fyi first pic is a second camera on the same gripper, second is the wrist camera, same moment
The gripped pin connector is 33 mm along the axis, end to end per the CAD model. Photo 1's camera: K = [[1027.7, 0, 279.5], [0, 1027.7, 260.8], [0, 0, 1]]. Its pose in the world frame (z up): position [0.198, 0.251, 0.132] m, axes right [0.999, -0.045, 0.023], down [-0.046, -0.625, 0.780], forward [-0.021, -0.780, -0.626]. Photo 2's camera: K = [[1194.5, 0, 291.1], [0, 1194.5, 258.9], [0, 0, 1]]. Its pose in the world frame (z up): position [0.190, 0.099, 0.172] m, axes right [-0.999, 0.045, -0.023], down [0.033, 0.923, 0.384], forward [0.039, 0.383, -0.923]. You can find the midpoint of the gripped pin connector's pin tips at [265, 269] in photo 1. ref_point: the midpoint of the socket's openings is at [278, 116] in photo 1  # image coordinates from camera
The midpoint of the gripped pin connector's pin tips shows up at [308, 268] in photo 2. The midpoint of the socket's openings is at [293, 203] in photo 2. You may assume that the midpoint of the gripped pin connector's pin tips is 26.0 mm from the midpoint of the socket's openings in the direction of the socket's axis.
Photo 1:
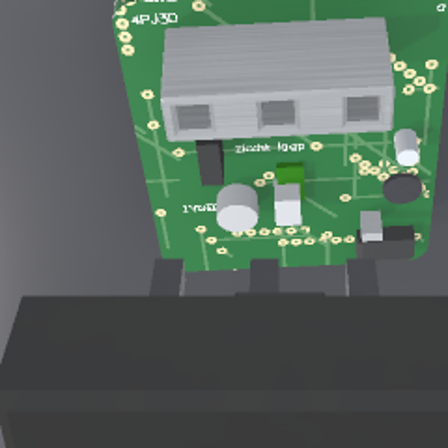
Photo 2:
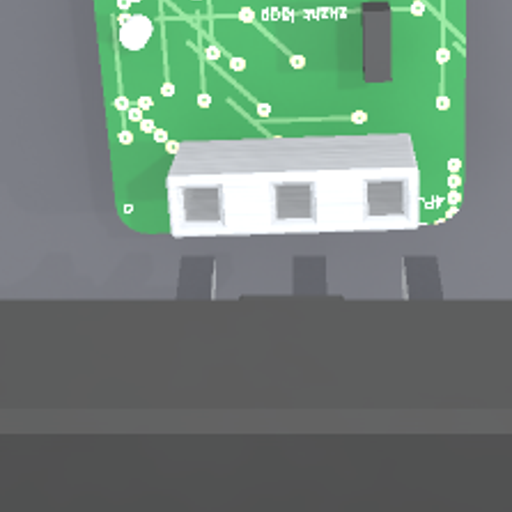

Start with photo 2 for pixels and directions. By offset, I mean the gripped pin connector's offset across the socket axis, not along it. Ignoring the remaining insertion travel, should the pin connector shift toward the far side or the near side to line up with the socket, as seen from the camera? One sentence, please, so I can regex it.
It should shift toward the far side.

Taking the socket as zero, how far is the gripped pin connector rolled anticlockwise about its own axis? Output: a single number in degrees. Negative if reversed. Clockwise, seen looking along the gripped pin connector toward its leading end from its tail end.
-3

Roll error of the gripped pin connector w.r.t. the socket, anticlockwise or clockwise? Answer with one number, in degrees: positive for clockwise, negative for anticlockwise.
3

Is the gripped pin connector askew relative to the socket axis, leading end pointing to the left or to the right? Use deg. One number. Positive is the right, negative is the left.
-2

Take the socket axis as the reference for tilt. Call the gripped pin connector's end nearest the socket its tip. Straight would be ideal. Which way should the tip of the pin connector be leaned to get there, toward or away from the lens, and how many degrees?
Away from the lens, 14°

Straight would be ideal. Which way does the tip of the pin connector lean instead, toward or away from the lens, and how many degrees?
Toward the lens, 14°

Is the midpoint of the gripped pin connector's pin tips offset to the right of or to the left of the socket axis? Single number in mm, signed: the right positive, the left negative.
2.2

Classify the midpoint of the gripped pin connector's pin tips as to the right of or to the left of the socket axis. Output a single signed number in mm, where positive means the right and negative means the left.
2.2

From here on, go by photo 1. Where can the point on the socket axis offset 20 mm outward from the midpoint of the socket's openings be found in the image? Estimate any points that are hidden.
[281, 223]

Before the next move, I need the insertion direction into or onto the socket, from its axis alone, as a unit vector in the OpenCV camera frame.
[-0.02, -0.78, 0.63]

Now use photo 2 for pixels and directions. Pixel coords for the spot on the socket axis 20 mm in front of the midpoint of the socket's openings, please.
[289, 263]

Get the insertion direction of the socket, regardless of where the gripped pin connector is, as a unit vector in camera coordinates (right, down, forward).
[0.02, -0.38, 0.92]

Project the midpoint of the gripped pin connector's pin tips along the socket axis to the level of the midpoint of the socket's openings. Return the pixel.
[310, 190]

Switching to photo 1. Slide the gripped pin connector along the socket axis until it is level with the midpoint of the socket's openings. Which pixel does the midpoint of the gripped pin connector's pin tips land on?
[262, 126]
